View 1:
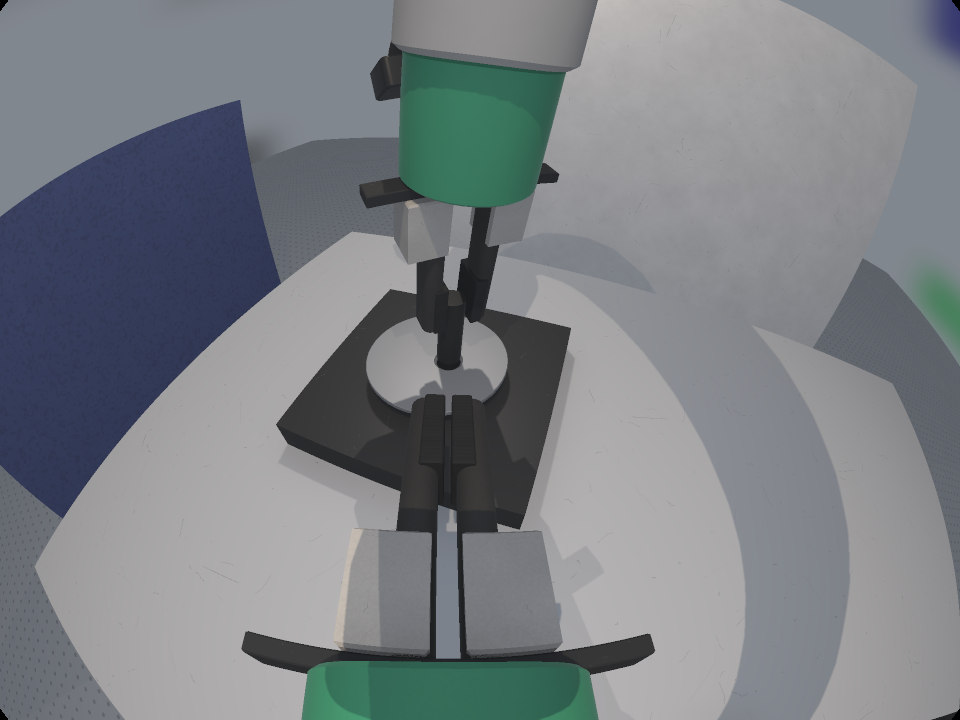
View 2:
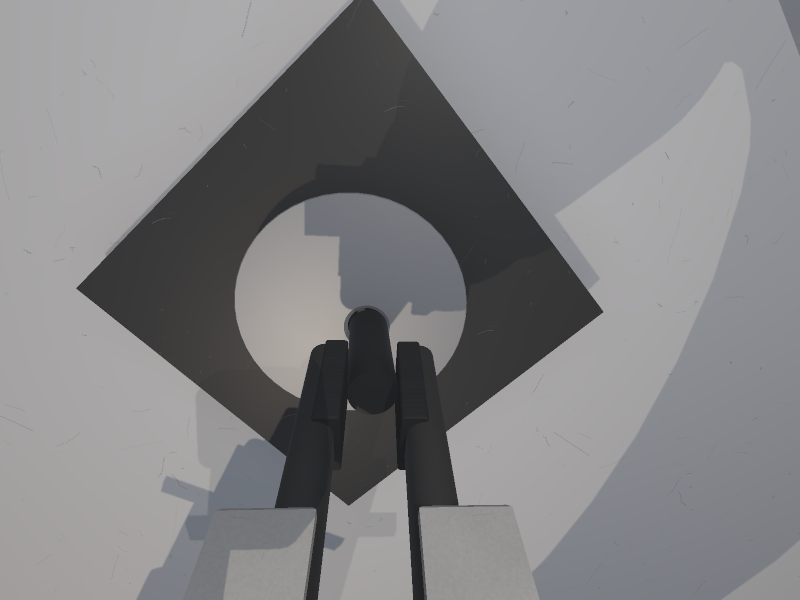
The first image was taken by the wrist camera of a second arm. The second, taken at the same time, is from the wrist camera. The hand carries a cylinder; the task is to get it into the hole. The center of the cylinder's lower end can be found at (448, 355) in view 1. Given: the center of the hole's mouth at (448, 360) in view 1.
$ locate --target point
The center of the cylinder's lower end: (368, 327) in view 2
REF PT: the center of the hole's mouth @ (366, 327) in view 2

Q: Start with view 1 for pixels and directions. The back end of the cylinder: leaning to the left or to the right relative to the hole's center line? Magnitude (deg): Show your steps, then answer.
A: Tip at (448, 355)
50 mm back along its center line: (452, 299)
If it were straight, that would be at (446, 298)
The difference has a component of 5.5 px to the right
At about 1.58 px/mm, that's 5.5 / 1.58 = 3.5 mm
Its back end leans asin(3.5 / 50) = 4° that way, so its tip points to the left
Answer: 4 degrees right
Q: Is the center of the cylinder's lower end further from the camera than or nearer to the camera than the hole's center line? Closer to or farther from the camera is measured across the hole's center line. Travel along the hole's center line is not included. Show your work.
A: View 1: tip at (448, 355), hole at (448, 360)
View 2: tip at (368, 327), hole at (366, 327)
Let g be the gap along the axis, d the offset away from view 1's camera, and s the offset to the right in view 1
s ≈ 0.3 mm
In view 1 it looks 3.1 mm out along the axis: 0.72 g + 0.69 d = 3.1
In view 2 it looks -0.1 mm out along the axis: 0.38 g - 0.87 d + 0.33 s = -0.1
Solving: g = 2.9 mm, d = 1.5 mm
Answer: Further
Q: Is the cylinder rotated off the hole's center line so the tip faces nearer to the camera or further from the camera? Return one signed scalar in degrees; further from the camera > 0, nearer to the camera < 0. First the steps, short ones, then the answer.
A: Tip at (448, 355)
50 mm back along its center line: (452, 299)
If it were straight, that would be at (446, 298)
The difference has a component of 1.6 px nearer to the camera
At about 0.89 px/mm, that's 1.6 / 0.89 = 1.8 mm
Its back end leans asin(1.8 / 50) = 2° that way, so its tip points further from the camera
Answer: 2
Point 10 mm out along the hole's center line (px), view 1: (448, 349)
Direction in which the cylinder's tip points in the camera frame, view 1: [-0.10, 0.70, 0.71]
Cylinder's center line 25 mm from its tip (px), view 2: (370, 354)
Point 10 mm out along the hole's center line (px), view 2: (366, 335)
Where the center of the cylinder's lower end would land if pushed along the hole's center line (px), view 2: (368, 324)
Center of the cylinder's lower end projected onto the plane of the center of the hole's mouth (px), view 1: (448, 358)
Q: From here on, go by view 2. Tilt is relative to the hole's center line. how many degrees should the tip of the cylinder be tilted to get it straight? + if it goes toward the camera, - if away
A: -3°
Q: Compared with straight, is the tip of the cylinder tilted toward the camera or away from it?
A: The tip is tilted 3° toward the camera.
